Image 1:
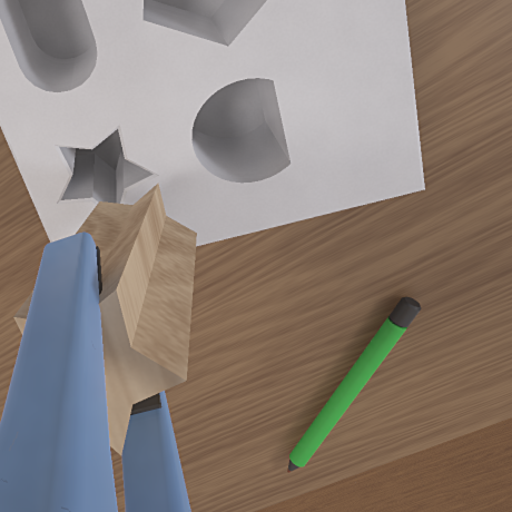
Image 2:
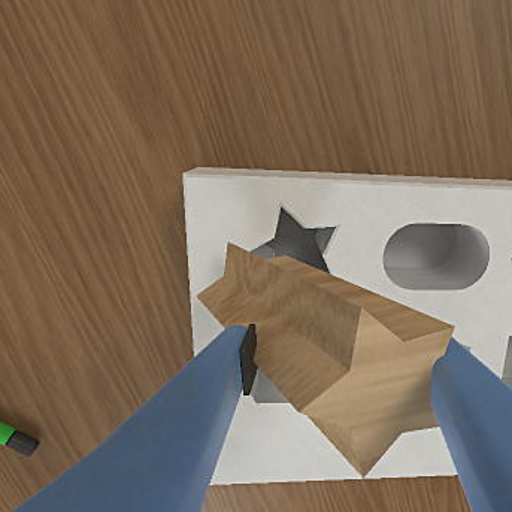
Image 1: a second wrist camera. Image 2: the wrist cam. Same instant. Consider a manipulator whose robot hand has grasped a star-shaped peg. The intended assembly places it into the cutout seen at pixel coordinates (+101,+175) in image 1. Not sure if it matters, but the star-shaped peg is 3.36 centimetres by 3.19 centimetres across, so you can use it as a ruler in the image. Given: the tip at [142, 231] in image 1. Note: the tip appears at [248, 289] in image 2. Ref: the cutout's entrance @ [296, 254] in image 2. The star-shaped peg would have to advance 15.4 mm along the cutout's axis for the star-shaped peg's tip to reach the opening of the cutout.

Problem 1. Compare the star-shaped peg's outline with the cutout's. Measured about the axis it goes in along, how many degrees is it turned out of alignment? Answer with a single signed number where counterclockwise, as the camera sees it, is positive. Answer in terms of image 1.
+3 degrees

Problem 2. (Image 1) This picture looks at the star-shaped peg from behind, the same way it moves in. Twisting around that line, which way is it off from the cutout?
Counterclockwise.

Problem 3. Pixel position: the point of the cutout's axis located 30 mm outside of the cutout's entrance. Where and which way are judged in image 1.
[100, 219]

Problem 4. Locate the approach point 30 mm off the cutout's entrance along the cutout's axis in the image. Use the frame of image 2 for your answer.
[300, 274]

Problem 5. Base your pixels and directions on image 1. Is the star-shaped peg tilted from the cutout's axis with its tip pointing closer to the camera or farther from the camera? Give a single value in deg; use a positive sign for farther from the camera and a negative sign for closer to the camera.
16

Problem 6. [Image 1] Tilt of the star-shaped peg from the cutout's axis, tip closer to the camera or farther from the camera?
farther

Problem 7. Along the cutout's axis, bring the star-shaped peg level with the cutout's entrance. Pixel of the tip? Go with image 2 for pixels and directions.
[249, 278]

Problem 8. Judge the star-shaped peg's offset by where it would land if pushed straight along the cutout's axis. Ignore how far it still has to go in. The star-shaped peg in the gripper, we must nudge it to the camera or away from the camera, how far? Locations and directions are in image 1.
To the camera, 14.0 mm.

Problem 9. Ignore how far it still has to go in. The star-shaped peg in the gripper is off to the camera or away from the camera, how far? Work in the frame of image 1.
Away from the camera, 14.0 mm.

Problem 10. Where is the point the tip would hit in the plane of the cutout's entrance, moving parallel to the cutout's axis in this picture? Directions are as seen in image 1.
[140, 208]

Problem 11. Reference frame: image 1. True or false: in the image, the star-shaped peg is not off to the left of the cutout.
True

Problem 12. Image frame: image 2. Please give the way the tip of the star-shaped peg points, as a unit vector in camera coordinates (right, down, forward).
[-0.43, -0.29, 0.86]

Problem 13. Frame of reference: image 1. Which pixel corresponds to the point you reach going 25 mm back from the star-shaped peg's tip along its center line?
[133, 255]

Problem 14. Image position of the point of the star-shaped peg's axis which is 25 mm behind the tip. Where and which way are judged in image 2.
[270, 305]

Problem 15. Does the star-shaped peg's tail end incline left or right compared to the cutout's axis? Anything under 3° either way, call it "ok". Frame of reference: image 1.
left

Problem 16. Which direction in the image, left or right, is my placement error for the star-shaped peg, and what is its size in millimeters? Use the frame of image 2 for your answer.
Left, 17.4 mm
